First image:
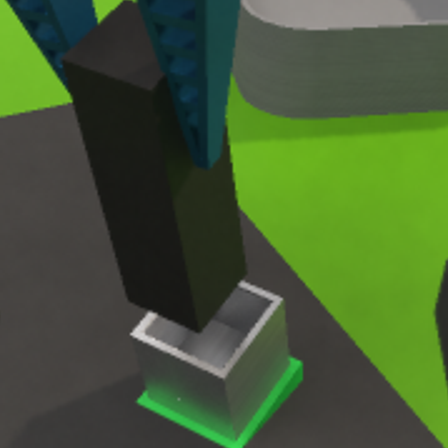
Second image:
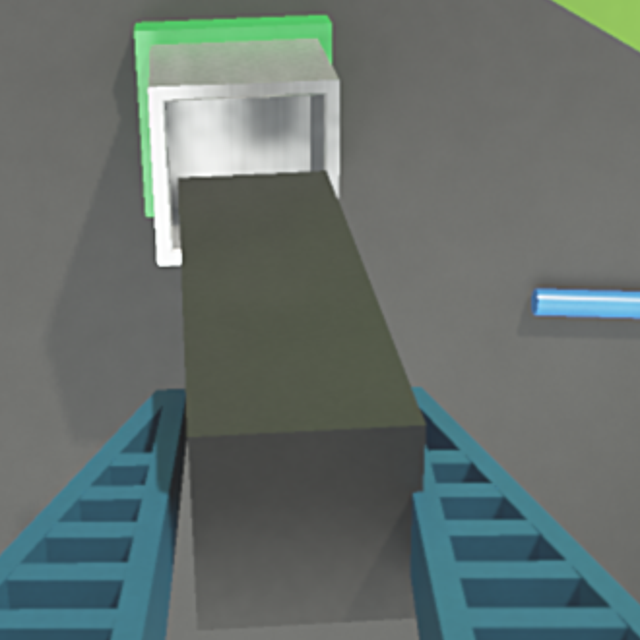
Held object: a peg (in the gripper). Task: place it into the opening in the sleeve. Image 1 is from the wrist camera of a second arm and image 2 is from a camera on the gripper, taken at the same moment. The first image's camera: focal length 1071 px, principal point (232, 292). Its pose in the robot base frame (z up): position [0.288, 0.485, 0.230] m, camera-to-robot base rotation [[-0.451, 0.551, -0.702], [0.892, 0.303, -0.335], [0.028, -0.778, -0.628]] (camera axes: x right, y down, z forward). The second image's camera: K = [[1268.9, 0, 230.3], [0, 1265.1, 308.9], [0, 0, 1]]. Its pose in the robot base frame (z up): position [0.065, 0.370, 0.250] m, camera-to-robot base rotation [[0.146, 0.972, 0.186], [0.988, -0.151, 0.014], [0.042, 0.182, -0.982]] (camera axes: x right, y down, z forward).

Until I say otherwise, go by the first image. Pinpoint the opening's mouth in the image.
(207, 316)
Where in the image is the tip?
(187, 287)
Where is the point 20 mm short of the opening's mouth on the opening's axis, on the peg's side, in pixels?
(198, 270)
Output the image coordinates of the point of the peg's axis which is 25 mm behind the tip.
(174, 222)
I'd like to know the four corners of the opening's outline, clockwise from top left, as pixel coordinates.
(194, 268), (271, 301), (220, 368), (142, 331)
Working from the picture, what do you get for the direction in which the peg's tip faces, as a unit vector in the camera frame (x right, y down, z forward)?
[0.10, 0.63, 0.77]
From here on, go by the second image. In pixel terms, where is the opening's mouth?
(246, 174)
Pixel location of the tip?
(254, 243)
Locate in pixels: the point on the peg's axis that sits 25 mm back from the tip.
(266, 307)
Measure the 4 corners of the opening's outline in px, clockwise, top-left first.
(164, 102), (323, 95), (323, 243), (172, 250)
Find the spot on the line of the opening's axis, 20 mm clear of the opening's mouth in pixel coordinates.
(254, 215)
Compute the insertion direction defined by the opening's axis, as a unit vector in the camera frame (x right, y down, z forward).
[-0.05, -0.41, 0.91]
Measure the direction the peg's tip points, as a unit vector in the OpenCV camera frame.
[-0.05, -0.41, 0.91]
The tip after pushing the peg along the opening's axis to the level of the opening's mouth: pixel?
(246, 204)
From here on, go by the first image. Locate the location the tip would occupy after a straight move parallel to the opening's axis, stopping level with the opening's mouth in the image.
(196, 329)
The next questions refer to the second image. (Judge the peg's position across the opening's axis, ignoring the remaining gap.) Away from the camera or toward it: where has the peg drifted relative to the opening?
Away from it
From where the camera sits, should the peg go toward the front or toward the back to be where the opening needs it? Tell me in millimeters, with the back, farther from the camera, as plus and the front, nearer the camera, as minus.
-5.2 mm
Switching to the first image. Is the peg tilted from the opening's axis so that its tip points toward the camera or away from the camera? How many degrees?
0.0 degrees
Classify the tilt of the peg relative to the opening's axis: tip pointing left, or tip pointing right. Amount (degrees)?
0.0 degrees
